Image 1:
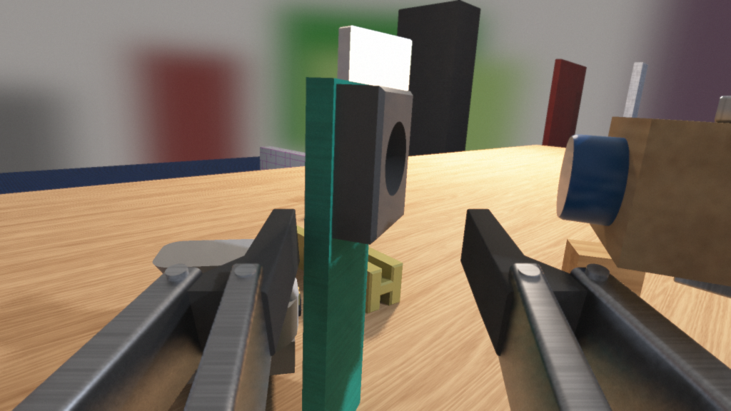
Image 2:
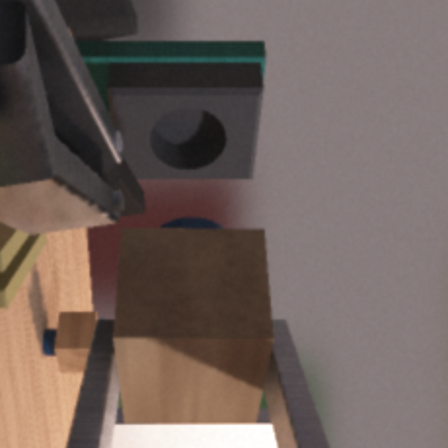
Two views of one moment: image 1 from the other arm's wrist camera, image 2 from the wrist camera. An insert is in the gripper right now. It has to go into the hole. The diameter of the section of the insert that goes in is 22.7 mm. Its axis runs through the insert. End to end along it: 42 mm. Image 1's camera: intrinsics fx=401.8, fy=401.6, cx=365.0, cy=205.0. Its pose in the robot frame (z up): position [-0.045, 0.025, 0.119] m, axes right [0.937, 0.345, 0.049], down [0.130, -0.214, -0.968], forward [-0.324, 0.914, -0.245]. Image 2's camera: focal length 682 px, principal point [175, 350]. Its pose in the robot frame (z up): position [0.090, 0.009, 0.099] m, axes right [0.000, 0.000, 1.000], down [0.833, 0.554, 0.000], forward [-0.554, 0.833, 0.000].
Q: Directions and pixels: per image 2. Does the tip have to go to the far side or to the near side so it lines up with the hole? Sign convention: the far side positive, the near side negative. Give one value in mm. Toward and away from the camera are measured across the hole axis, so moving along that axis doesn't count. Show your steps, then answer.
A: Image 2: tip at [191, 246], hole at [188, 140]
Image 1: tip at [564, 177], hole at [396, 159]
Let g be the gap along the axis, d the offset away from image 2's camera, and s the offset to the right in image 2
s ≈ 0.4 mm
In image 2 it looks 26.4 mm out along the axis: 0.63 g + 0.77 d = 26.4
In image 1 it looks 44.8 mm out along the axis: 0.96 g + 0.26 d - 0.04 s = 44.8
Solving: g = 48.0 mm, d = -5.0 mm
=> 5.0
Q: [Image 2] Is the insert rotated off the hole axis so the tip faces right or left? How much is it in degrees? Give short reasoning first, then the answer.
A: Tip at [191, 246]
30 mm back along its center line: [191, 341]
If it were straight, that would be at [192, 341]
The difference has a component of 1.4 px left
At about 4.24 px/mm, that's 1.4 / 4.24 = 0.3 mm
Its back end leans asin(0.3 / 30) = 1° that way, so its tip points right
=> 1 degree right
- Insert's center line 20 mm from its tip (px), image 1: [652, 186]
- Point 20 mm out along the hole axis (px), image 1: [460, 165]
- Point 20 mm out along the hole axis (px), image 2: [188, 186]
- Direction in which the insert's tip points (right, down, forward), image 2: [0.01, -0.83, 0.55]
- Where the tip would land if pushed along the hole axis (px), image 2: [189, 126]
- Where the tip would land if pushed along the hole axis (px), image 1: [392, 160]
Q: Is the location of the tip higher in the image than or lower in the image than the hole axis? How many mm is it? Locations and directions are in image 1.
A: 0.4 mm lower
